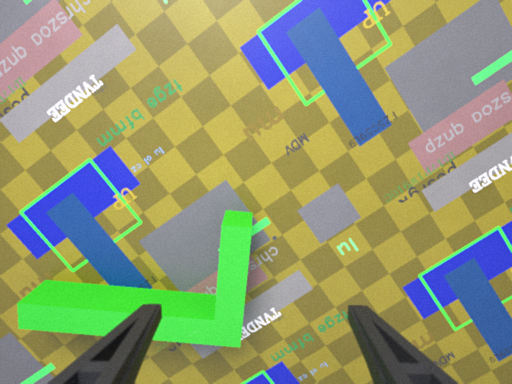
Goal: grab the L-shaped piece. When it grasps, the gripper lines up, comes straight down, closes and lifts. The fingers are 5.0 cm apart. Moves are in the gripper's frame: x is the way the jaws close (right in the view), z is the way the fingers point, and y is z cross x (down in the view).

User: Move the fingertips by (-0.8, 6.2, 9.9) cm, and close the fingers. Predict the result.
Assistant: A finger hits the L-shaped piece on the way in.
